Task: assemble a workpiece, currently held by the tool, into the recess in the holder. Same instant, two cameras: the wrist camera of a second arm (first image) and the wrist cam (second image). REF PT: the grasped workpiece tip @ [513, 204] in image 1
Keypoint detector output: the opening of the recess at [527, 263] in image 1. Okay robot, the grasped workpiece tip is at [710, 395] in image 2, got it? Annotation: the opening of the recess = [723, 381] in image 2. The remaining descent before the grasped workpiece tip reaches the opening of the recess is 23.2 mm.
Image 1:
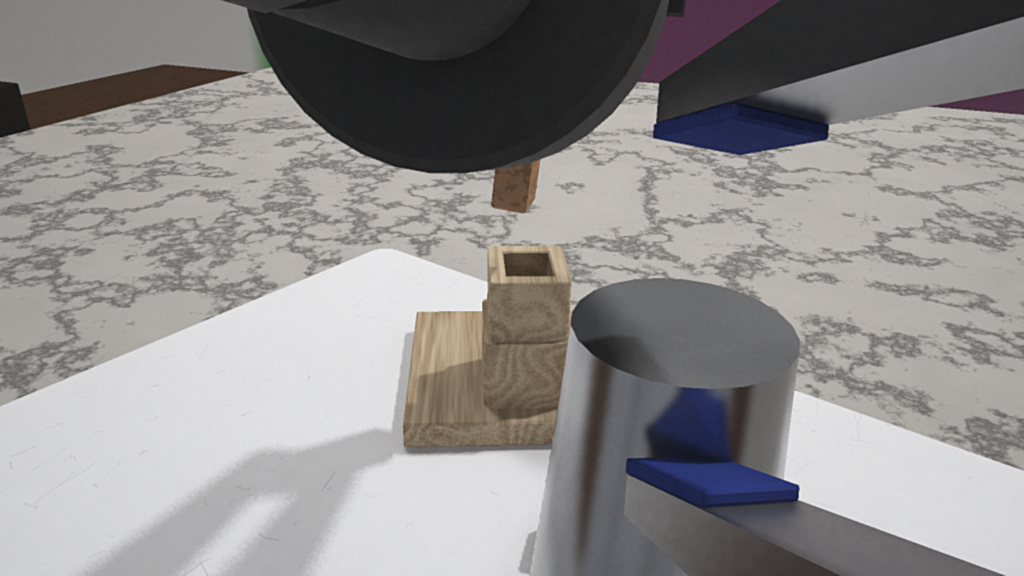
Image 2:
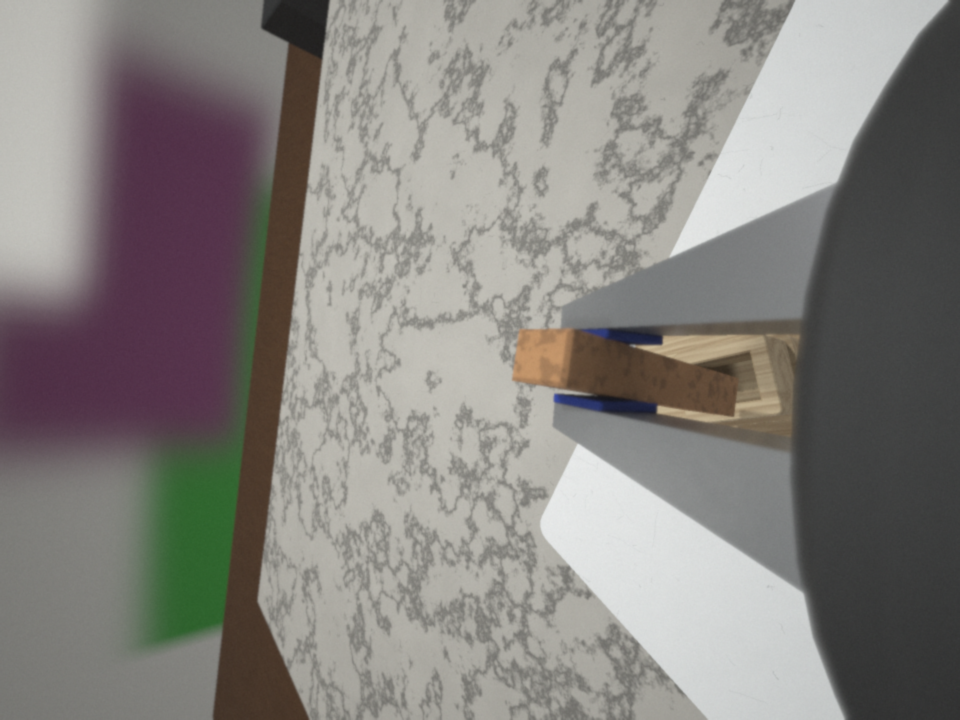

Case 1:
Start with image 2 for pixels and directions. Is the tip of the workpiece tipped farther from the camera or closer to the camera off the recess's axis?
Closer
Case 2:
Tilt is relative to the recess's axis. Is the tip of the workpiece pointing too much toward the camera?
Yes
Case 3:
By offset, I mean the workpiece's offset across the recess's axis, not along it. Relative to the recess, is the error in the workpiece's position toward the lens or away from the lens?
Toward the lens
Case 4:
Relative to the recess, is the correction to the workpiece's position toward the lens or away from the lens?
Away from the lens
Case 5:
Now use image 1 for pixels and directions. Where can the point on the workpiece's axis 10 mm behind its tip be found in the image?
[516, 176]
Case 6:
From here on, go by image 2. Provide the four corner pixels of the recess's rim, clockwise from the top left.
[690, 364], [749, 351], [760, 399], [699, 408]
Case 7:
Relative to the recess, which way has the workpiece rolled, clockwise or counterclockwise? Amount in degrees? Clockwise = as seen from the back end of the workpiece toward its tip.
16.0 degrees clockwise
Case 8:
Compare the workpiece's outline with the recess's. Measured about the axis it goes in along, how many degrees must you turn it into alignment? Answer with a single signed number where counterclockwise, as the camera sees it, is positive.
+16.0 degrees
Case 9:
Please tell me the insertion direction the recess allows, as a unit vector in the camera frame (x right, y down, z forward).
[0.76, 0.06, 0.65]
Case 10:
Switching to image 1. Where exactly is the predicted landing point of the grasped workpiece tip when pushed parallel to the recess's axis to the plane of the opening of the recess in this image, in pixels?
[511, 268]
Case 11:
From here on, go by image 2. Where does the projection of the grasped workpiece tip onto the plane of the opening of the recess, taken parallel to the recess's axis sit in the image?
[738, 395]
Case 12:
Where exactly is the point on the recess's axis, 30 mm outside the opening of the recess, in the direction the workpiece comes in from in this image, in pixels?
[684, 378]
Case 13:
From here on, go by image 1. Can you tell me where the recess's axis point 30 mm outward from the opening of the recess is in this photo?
[530, 181]
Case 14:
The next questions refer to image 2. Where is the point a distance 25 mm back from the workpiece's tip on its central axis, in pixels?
[669, 385]
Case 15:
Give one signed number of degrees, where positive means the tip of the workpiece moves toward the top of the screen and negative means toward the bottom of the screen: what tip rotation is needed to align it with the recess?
5.5
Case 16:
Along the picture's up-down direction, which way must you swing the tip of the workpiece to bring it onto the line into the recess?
Upward
